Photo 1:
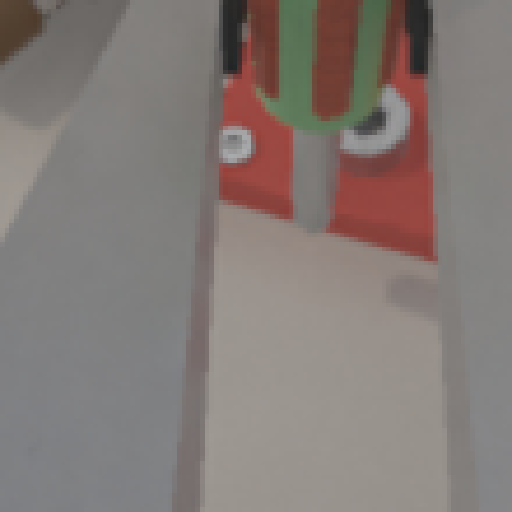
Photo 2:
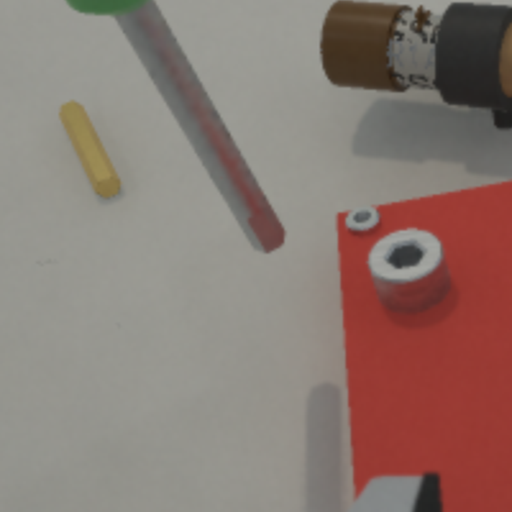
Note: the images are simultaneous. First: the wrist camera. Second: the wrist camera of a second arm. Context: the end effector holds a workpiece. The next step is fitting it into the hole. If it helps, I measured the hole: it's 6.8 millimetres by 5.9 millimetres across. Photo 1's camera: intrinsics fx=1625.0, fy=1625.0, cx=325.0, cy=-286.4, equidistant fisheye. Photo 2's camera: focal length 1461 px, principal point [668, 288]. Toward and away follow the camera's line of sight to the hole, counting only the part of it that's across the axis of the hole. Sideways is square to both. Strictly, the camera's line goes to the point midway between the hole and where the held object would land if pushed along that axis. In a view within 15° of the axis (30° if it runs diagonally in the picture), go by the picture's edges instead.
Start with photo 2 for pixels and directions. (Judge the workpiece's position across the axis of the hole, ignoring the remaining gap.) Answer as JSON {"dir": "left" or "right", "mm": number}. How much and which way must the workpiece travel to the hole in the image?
{"dir": "right", "mm": 22.1}

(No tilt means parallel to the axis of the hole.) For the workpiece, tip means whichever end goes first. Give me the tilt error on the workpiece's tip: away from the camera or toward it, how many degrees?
Away from the camera, 3°

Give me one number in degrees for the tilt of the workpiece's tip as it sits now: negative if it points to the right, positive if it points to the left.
-7°

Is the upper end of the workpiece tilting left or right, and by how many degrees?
Left, 7 degrees

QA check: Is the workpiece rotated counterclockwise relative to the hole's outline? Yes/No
Yes

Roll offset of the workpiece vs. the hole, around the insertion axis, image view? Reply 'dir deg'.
ccw 18
